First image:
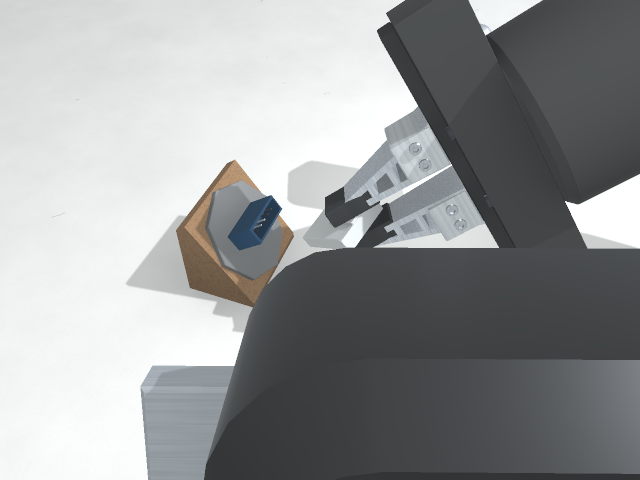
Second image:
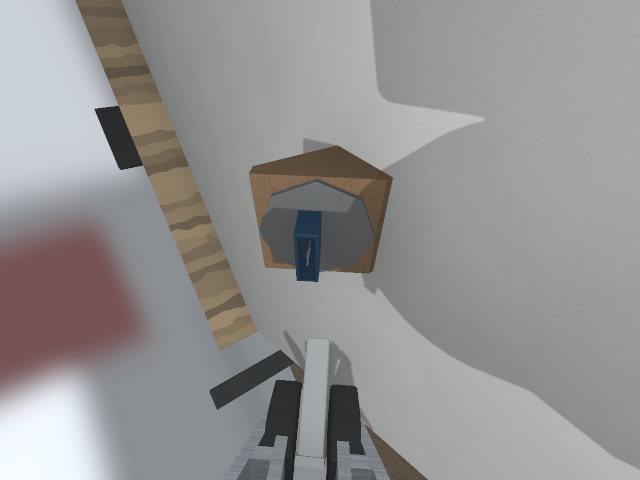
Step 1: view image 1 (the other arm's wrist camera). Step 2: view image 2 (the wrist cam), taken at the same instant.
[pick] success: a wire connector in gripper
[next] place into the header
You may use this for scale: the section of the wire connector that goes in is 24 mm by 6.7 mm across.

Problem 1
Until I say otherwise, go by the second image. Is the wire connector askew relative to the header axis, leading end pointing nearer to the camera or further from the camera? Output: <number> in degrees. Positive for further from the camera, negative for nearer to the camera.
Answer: -21

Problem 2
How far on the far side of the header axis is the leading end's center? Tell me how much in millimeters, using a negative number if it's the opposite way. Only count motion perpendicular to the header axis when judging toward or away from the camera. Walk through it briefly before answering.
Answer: The second image: leading end at (321, 343), header at (306, 260)
The first image: leading end at (320, 223), header at (266, 218)
Let g be the gap along the axis, d the offset away from the second image's camera, and s the offset to the right in the second image
s ≈ 8.3 mm
In the second image it looks 26.6 mm out along the axis: 0.72 g + 0.7 d - 0.04 s = 26.6
In the first image it looks 23.0 mm out along the axis: 0.74 g - 0.61 d + 0.29 s = 23.0
Solving: g = 32.2 mm, d = 5.3 mm
So: 5.3

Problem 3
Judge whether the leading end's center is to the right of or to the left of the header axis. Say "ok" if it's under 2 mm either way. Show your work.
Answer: Leading end at (321, 343), header at (306, 260)
Gap along the axis ≈ 32.2 mm
Pushed straight in, it lands at (325, 271)
Its miss has a component of 19.9 px to the right
Scale that way ≈ 2.4 px/mm
Offset = 19.9 / 2.4 = 8.3 mm
So: Right
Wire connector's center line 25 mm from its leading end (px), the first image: (355, 224)
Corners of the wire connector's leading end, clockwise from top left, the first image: (331, 199), (339, 209), (310, 247), (301, 237)
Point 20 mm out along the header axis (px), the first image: (296, 208)
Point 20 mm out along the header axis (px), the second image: (301, 300)
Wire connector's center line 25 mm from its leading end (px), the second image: (314, 434)
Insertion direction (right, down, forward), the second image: [0.06, -0.66, 0.75]
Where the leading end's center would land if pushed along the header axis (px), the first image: (271, 238)
